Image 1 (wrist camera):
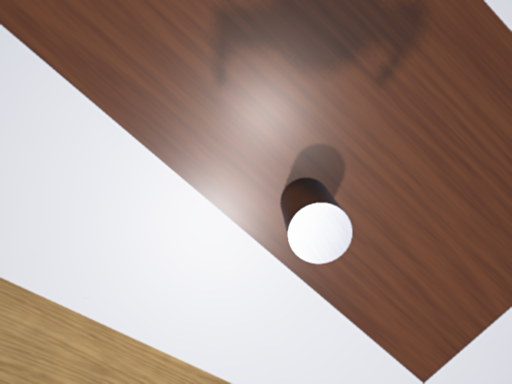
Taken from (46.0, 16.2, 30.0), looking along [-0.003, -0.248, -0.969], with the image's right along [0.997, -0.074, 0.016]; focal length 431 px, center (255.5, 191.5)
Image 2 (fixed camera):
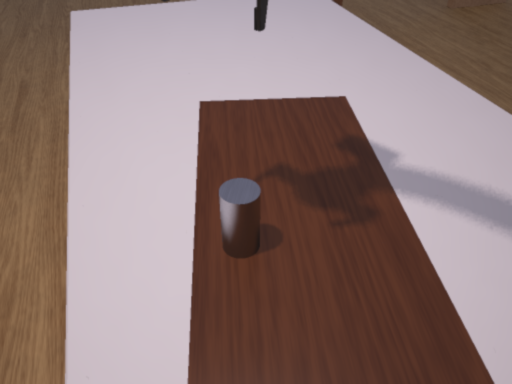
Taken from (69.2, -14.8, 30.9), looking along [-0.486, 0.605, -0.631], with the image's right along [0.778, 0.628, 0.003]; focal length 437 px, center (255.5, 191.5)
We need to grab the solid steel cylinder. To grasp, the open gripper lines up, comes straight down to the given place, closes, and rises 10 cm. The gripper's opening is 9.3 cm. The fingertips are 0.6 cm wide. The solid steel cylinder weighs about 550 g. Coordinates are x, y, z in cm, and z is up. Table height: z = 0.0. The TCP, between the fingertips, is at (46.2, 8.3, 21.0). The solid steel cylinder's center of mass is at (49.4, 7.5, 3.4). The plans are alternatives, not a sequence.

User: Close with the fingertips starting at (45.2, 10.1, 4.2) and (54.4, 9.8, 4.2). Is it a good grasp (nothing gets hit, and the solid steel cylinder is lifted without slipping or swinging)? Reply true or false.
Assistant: false

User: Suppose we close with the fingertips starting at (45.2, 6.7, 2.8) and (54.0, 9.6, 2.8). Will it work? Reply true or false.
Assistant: true

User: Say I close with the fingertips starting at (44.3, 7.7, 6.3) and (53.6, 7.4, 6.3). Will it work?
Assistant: Yes.

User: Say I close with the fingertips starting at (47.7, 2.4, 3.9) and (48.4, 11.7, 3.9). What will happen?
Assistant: It slips out as the fingers close.

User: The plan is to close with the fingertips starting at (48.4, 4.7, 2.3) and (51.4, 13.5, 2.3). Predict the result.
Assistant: It's held firmly, and lifts cleanly.

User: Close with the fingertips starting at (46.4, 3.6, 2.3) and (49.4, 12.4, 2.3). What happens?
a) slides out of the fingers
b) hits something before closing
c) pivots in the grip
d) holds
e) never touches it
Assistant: a
